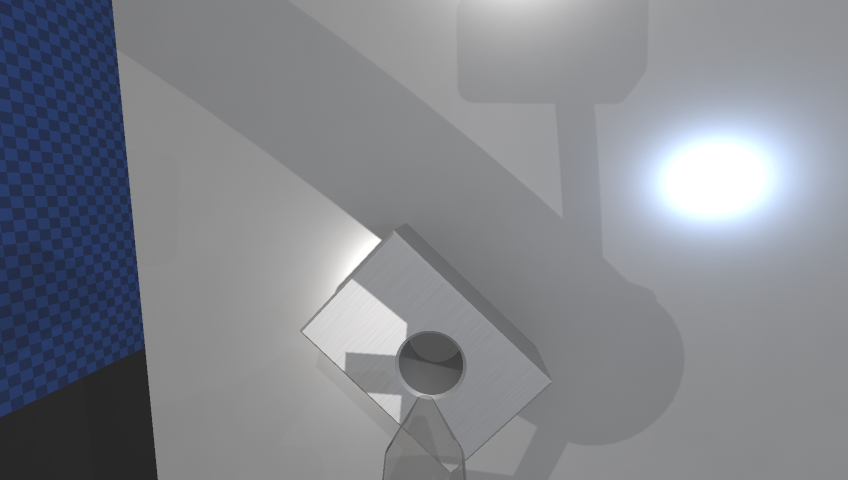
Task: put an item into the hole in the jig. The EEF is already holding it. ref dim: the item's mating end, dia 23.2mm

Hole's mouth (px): x=430, y=365
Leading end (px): x=424, y=401
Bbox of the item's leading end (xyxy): [416, 394, 433, 407]
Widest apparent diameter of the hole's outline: 66 px
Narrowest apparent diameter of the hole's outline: 61 px
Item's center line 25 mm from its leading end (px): x=424, y=471
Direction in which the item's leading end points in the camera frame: [0.01, -0.44, 0.90]
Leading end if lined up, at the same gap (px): x=424, y=395
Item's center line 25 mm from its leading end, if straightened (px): x=416, y=447
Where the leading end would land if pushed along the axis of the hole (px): x=430, y=370
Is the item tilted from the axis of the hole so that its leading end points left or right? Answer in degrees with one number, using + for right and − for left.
-8
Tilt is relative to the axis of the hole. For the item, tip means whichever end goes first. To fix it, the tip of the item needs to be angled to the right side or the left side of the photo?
It needs to be angled to the right side.
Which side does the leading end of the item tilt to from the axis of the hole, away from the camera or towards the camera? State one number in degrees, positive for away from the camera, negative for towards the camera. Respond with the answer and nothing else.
-18
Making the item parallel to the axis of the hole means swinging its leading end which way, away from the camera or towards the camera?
Away
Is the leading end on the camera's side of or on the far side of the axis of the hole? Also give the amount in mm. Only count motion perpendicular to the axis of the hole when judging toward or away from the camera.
Far side, 2.0 mm
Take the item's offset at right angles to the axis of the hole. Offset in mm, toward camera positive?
-2.0 mm
